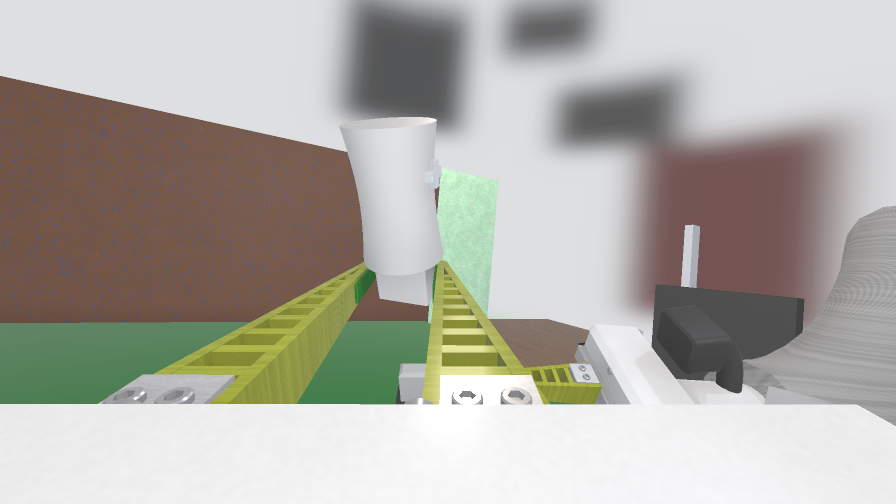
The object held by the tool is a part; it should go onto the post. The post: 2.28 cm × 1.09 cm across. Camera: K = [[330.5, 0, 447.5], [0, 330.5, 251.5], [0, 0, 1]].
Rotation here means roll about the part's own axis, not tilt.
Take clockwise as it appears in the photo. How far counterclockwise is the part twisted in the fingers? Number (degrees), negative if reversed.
-18
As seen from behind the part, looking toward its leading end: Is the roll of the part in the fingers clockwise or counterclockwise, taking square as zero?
clockwise
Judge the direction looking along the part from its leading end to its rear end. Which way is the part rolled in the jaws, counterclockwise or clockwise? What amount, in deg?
counterclockwise, 18°
